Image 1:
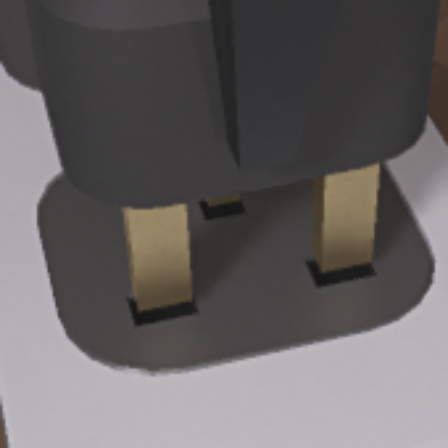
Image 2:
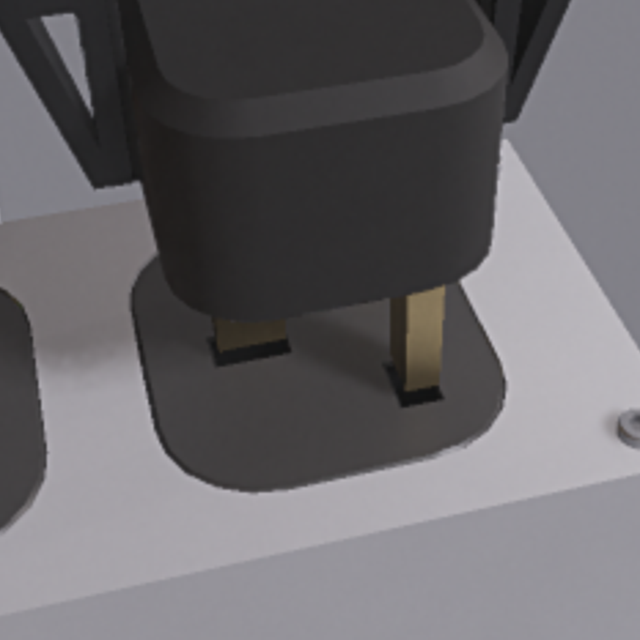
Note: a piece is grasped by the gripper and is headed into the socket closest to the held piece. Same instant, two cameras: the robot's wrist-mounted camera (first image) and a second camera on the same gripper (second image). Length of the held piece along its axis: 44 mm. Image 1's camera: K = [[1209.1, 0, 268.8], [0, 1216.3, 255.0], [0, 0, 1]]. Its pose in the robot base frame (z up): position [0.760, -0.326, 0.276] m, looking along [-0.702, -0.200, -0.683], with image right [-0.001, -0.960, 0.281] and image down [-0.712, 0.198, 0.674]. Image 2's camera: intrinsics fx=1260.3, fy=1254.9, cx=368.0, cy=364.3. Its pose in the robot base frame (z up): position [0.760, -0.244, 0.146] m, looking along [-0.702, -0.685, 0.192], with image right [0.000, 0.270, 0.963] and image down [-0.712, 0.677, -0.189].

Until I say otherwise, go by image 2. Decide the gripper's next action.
It's lined up and straight, so slide it straight in.
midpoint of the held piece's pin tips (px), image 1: [232, 224]
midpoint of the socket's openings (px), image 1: [231, 231]
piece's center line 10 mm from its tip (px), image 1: [230, 162]
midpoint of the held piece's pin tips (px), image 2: [311, 324]
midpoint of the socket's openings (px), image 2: [310, 333]
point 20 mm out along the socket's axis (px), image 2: [304, 200]
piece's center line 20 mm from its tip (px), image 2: [304, 190]
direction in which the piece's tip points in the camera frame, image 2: [0.00, 0.71, 0.70]
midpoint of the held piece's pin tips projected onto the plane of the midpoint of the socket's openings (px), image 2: [311, 333]
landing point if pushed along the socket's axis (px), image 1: [232, 232]
